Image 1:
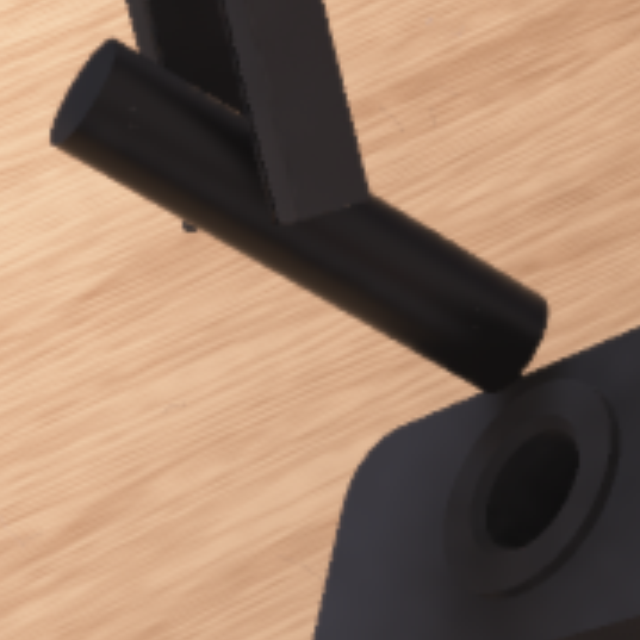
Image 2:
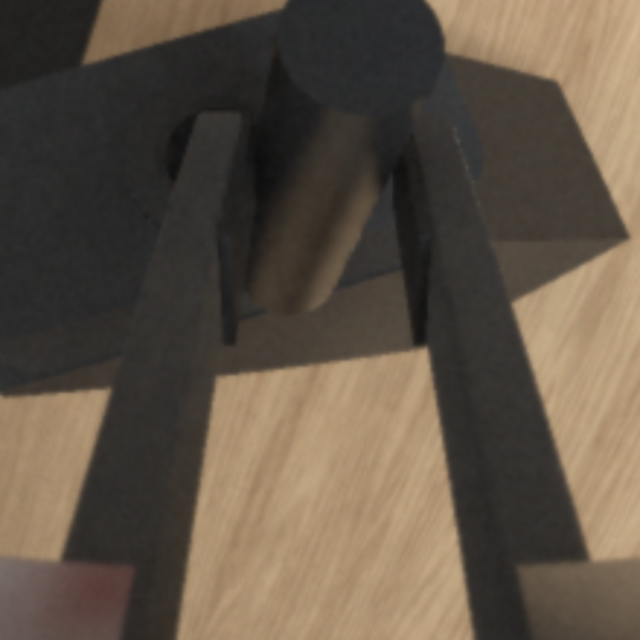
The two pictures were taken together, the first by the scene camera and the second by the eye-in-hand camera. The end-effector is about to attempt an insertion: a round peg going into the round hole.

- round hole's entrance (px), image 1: (523, 483)
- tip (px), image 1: (511, 343)
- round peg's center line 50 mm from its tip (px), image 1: (259, 195)
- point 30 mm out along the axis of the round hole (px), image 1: (379, 394)
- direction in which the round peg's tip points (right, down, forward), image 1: [0.80, 0.47, 0.38]
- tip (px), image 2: (288, 265)
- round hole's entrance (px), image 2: (216, 151)
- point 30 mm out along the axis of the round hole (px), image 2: (204, 80)
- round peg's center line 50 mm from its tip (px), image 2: (323, 156)
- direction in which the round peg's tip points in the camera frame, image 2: [-0.13, 0.46, 0.88]
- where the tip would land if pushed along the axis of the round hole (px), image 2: (288, 270)
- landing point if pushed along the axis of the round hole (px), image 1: (523, 350)
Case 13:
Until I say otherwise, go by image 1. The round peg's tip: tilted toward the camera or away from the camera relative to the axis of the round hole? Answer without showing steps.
toward
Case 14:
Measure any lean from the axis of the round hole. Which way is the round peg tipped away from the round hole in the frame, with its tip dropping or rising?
rising
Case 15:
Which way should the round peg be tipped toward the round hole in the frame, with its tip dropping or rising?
dropping
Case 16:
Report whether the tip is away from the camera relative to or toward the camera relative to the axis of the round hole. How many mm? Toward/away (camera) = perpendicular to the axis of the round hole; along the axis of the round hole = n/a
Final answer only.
away, 20.7 mm
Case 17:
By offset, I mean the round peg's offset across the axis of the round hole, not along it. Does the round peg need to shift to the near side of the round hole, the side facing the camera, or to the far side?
near
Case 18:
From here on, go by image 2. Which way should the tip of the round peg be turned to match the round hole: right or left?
Right
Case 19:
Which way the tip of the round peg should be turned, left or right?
It should be turned to the right.
